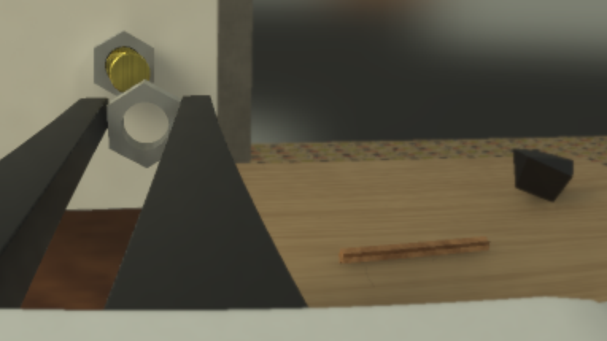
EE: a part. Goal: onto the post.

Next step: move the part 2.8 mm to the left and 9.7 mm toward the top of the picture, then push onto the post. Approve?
No. Swing the part's back end 6.4° to the right, pivoting on its leading end. Then make that move, and push it straight on.
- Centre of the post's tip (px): (129, 73)
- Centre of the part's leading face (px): (146, 120)
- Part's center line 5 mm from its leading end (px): (145, 123)
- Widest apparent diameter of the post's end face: 41 px
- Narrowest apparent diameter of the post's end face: 40 px
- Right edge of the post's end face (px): (150, 72)
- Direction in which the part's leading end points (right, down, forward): [-0.16, -0.13, 0.98]
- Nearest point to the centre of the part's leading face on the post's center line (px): (132, 77)
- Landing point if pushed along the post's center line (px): (142, 114)
